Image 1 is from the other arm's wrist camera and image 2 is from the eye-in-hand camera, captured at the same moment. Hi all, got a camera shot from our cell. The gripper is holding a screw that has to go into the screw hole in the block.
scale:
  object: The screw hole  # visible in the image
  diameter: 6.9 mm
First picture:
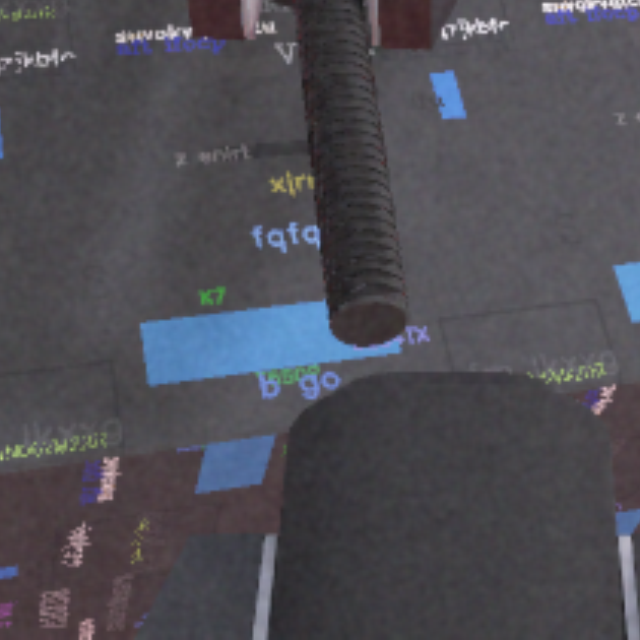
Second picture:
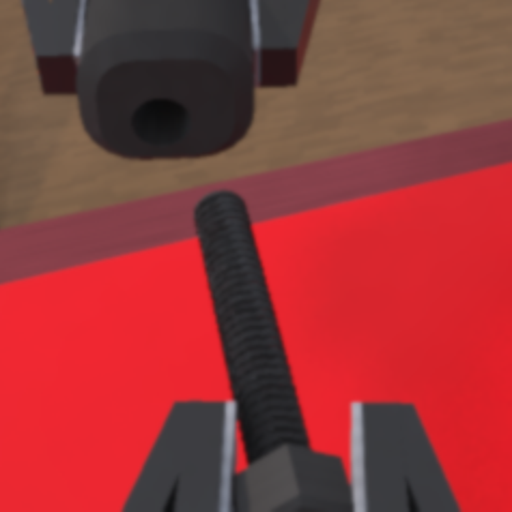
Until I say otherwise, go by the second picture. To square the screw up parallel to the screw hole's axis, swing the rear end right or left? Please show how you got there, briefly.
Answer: Tip at [219, 209]
30 mm back along its center line: [272, 428]
If it were straight, that would be at [221, 433]
The difference has a component of 51.1 px right
At about 11.38 px/mm, that's 51.1 / 11.38 = 4.5 mm
Its rear end leans asin(4.5 / 30) = 9° that way, so its tip points left
=> left
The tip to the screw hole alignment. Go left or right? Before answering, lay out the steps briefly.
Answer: Tip at [219, 209], screw hole at [161, 122]
Gap along the axis ≈ 11.7 mm
Pushed straight in, it lands at [218, 143]
Its miss has a component of 57.9 px right
Scale that way ≈ 8.69 px/mm
Offset = 57.9 / 8.69 = 6.7 mm
=> left
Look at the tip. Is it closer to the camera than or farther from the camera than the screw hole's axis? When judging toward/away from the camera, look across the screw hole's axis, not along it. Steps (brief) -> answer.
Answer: The second picture: tip at [219, 209], screw hole at [161, 122]
The first picture: tip at [369, 325], screw hole at [459, 446]
Let g be the gap along the axis, d the offset away from the second picture's camera, and s the offset to the right in the second picture
s ≈ 6.7 mm
In the second picture it looks 9.1 mm out along the axis: 0.59 g + 0.8 d - 0.03 s = 9.1
In the first picture it looks 8.3 mm out along the axis: 0.86 g - 0.51 d - 0.04 s = 8.3
Solving: g = 11.7 mm, d = 3.0 mm
=> farther
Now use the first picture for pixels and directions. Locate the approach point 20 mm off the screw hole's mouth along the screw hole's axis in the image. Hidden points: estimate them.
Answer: [460, 202]
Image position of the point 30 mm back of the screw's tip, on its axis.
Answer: [331, 26]
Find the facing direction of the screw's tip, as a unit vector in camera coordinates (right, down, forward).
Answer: [0.15, 0.66, -0.73]
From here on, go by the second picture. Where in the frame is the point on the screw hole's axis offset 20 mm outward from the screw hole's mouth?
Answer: [154, 240]
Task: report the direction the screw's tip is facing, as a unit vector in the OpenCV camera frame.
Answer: [-0.21, -0.50, 0.84]
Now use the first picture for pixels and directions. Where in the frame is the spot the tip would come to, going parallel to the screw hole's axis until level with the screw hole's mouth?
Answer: [362, 473]
